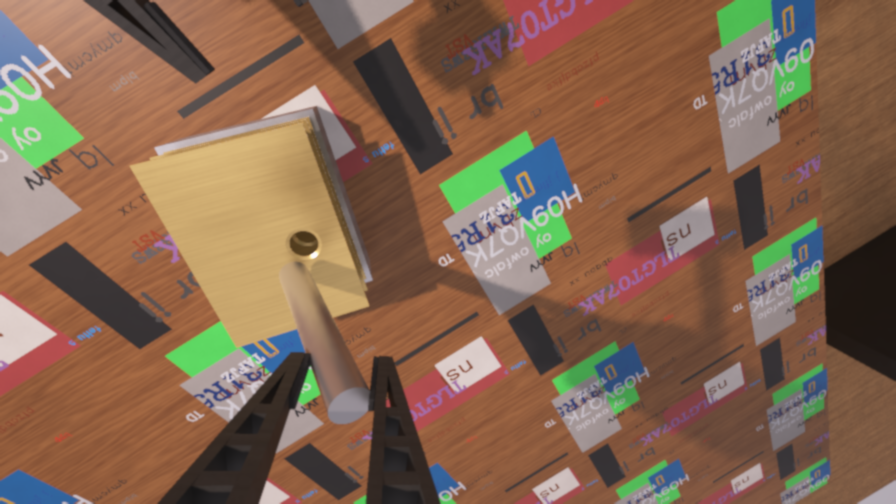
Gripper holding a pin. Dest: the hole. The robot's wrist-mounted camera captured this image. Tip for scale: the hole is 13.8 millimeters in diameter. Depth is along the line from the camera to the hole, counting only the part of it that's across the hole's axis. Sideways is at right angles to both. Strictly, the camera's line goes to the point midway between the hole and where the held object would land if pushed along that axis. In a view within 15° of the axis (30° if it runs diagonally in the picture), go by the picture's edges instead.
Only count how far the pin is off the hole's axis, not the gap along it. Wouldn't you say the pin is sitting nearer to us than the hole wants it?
No
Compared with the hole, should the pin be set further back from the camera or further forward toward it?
Further forward
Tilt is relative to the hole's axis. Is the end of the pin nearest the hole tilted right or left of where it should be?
left
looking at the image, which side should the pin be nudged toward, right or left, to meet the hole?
right
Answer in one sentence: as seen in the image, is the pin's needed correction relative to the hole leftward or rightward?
Its needed correction is rightward.
